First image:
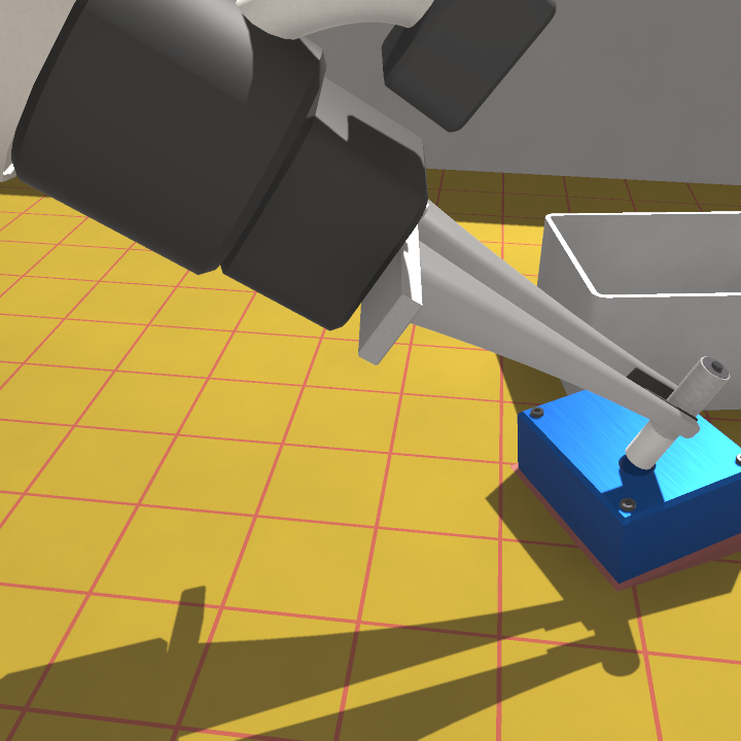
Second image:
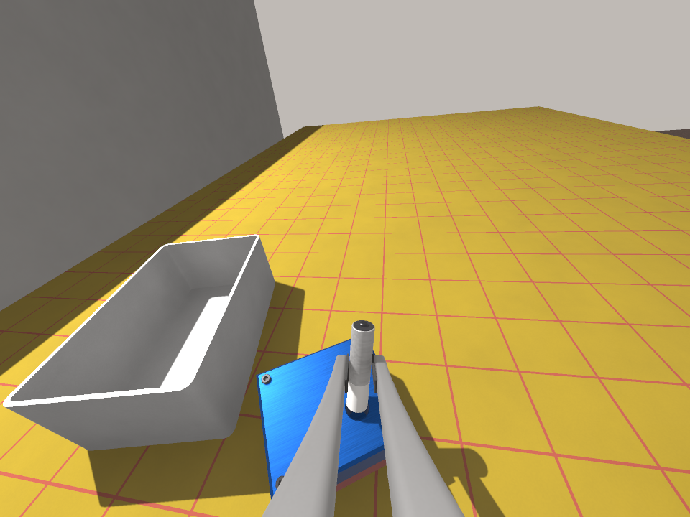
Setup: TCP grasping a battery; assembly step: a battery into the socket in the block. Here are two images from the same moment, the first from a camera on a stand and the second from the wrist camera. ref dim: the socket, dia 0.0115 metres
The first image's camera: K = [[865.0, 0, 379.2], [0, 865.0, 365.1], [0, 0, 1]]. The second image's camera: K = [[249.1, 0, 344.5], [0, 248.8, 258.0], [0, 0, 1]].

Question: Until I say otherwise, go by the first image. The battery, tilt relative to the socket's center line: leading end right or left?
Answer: left
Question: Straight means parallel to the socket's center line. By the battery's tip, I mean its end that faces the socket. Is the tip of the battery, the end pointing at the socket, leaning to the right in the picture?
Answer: No
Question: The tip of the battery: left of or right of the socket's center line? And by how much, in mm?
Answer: right, 0.2 mm
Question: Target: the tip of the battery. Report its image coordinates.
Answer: [638, 458]
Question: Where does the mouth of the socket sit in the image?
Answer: [637, 464]
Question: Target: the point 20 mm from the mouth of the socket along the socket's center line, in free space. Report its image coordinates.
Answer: [641, 418]
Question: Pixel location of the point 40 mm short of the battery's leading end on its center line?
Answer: [708, 376]
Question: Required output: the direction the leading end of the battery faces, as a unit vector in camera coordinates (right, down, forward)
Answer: [-0.38, 0.71, 0.59]
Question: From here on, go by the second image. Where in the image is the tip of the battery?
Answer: [357, 404]
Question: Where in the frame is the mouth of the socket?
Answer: [357, 406]
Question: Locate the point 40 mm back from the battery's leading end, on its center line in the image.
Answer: [362, 333]
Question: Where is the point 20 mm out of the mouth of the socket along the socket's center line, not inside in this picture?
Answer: [356, 391]
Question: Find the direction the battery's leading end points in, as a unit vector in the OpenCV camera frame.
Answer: [-0.05, 0.97, 0.25]
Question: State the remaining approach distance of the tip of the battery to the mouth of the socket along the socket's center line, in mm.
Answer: 2.4 mm
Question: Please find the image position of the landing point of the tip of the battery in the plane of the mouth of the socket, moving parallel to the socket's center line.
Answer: [357, 406]
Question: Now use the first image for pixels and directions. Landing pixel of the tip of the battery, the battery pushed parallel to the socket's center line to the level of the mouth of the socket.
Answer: [637, 463]
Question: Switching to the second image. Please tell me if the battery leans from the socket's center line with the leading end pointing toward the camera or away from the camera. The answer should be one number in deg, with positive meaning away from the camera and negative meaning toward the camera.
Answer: -27.8
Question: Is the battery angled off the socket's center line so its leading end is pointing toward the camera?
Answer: yes
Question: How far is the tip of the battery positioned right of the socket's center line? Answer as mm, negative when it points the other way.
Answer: -0.1
